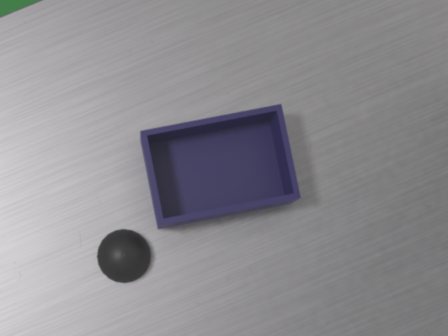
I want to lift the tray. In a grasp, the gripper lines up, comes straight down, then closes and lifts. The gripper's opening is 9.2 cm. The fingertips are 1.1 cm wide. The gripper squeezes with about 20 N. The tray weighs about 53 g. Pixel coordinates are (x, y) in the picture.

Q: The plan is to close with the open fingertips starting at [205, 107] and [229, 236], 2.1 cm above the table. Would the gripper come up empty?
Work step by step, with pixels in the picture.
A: Way in: clear.
The fingers overlap it by 1.4 cm from their tips.
Width at the pads: 6.5 cm
Once gripped, the pads press on it head-on.
Weight: about 53 g
Center of mass: [217, 169], 0.1 cm horizontally from the middle of where it's gripped
The pads can hold that.
Answer: No
